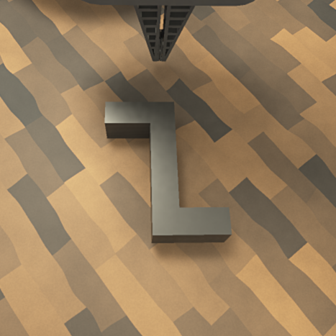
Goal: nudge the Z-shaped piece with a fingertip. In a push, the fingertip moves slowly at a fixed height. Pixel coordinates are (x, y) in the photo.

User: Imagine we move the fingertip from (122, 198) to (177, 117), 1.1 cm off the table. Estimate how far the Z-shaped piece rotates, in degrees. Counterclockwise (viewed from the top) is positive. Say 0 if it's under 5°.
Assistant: -20
